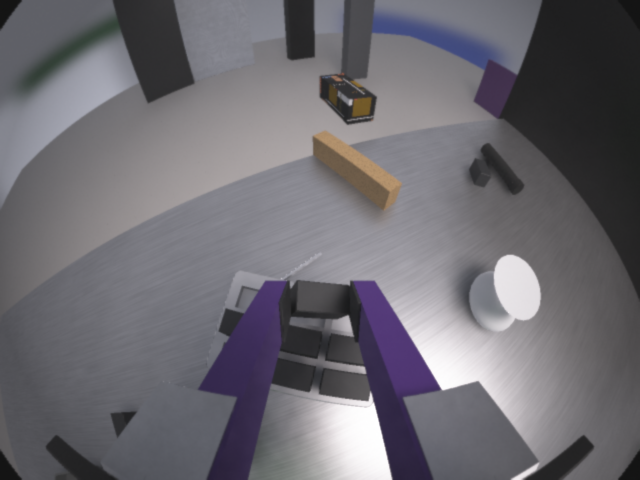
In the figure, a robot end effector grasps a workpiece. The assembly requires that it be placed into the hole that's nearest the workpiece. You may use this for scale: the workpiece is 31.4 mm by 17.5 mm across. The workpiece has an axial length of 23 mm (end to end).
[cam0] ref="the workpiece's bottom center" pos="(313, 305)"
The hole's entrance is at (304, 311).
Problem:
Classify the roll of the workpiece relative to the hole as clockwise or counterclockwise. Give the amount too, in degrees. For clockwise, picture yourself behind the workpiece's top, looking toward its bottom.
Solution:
Counterclockwise, 11.2 degrees

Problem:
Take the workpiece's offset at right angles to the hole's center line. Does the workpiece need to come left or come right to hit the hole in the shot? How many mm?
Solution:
Left, 7.1 mm
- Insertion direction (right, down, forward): [0.00, 0.52, 0.85]
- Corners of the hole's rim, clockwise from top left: (286, 295), (328, 304), (324, 327), (280, 318)
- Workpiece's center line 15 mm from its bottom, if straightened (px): (313, 298)
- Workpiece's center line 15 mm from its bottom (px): (320, 300)
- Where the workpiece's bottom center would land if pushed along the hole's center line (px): (314, 313)
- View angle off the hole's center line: 14.5 degrees

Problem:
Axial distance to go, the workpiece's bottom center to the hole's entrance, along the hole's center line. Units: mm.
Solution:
Can't tell exactly from nearly end-on: roughly 8 to 27 mm. A look from the side would help.

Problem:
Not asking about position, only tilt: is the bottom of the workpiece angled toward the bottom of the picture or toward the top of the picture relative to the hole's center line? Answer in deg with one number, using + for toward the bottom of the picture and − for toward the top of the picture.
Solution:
-4.3

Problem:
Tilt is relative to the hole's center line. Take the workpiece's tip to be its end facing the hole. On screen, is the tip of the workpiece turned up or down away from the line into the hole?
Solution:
up

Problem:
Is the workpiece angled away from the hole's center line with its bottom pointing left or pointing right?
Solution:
Left
